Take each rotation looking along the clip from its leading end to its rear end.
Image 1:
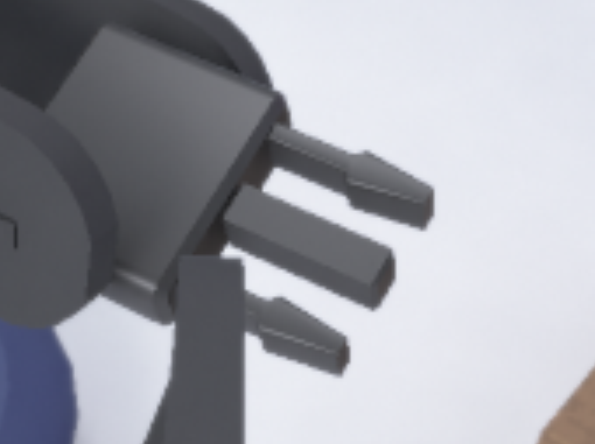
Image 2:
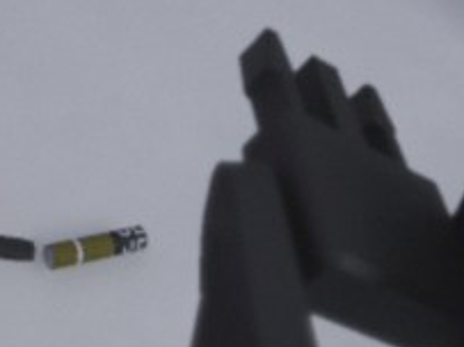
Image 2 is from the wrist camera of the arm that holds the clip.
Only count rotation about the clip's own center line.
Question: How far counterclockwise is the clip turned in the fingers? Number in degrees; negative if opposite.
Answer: 31
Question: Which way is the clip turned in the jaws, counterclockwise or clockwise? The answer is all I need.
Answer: Counterclockwise
